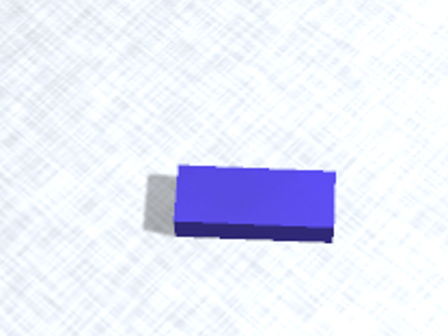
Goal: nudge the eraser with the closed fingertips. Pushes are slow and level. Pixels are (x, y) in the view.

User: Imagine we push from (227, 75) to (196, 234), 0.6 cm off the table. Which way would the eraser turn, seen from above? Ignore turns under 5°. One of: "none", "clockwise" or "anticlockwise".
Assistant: anticlockwise
